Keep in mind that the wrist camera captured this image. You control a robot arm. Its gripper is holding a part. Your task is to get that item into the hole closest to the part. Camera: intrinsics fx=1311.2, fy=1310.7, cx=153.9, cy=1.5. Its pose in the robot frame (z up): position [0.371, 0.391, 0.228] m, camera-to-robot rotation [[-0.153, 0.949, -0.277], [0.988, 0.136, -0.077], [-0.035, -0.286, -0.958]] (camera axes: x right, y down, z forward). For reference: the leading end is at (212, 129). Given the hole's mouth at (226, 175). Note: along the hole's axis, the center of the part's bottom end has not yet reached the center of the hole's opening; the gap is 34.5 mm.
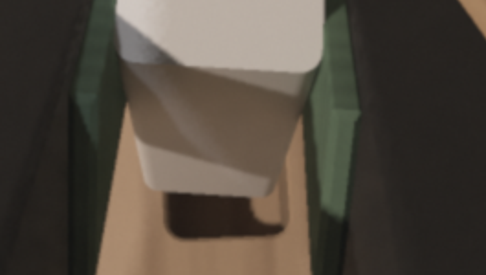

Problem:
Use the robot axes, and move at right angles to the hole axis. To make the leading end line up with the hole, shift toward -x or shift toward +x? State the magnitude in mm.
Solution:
-x, 0.4 mm
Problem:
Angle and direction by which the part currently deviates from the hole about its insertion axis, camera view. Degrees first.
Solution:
6° clockwise
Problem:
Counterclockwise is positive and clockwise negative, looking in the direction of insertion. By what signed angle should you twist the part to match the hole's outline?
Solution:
+6°
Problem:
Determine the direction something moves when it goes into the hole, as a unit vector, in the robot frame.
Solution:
[0.00, 0.00, -1.00]
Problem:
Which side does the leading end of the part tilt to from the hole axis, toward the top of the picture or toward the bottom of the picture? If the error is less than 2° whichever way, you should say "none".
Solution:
none
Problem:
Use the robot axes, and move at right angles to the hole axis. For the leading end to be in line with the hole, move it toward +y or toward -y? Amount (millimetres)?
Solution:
+y, 2.1 mm
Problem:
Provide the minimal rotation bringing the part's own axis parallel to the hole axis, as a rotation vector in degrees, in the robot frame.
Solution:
[0, 1, 0]
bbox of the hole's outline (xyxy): [162, 113, 291, 239]
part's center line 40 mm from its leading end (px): (218, 33)
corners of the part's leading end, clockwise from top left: (152, 62), (280, 70), (275, 198), (142, 189)
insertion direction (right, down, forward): [0.03, 0.29, 0.96]
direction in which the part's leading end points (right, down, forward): [0.03, 0.30, 0.95]
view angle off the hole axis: 9°
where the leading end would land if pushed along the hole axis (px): (210, 176)
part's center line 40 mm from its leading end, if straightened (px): (216, 39)
